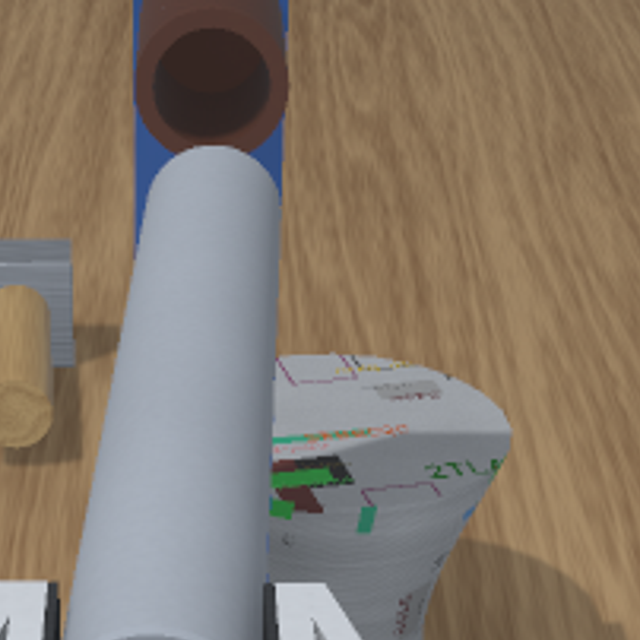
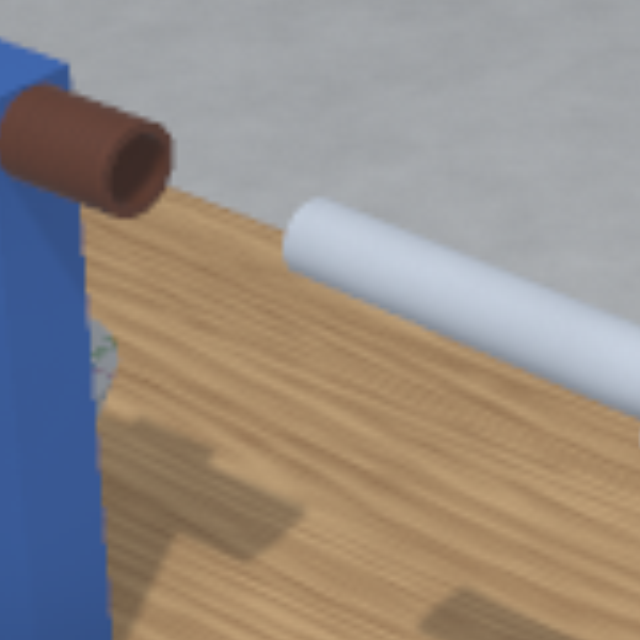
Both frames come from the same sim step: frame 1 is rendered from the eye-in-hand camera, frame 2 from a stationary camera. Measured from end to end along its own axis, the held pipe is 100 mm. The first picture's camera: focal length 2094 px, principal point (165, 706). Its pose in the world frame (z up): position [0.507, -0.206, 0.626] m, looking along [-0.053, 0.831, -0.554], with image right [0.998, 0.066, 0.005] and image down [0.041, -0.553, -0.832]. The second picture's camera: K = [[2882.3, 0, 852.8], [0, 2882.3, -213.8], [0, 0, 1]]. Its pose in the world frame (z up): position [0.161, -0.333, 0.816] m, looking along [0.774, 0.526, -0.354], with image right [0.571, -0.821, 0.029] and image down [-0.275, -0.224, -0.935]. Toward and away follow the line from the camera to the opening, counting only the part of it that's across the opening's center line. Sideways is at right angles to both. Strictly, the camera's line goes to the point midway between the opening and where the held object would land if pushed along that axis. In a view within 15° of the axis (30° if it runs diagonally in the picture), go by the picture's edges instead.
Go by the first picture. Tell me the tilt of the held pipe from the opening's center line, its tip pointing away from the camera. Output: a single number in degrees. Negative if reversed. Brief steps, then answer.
If it were straight, the held pipe would be seen about 20° from end-on
It's seen about 20° from end-on
Its tail end leans 20 - 20 = 0°
=> 0
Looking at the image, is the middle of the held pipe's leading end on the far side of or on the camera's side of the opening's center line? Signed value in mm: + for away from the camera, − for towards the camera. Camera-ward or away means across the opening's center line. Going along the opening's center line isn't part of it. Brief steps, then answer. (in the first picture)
The first picture: tip at (213, 211), opening at (211, 87)
The second picture: tip at (311, 235), opening at (138, 170)
Let g be the gap along the axis, d the offset away from the first picture's camera, and s the offset to the right in the first picture
s ≈ 0.0 mm
In the first picture it looks 13.1 mm out along the axis: 0.3 g + 0.96 d = 13.1
In the second picture it looks 34.0 mm out along the axis: 0.77 g + 0.41 d + 0.5 s = 34.0
Solving: g = 44.3 mm, d = -0.2 mm
=> -0.2
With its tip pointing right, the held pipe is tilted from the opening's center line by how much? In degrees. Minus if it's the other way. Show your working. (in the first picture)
Tip at (213, 211)
50 mm back along its center line: (190, 409)
If it were straight, that would be at (217, 411)
The difference has a component of 26.3 px left
At about 11.16 px/mm, that's 26.3 / 11.16 = 2.4 mm
Its tail end leans asin(2.4 / 50) = 3° that way, so its tip points right
=> 3
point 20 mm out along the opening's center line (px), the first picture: (212, 139)
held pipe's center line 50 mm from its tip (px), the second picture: (515, 320)
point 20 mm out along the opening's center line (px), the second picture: (214, 199)
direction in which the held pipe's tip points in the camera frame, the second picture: [-0.82, -0.22, 0.52]
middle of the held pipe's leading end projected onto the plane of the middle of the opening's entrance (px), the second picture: (137, 170)
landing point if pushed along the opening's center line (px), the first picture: (211, 86)
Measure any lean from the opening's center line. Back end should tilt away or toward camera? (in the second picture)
away
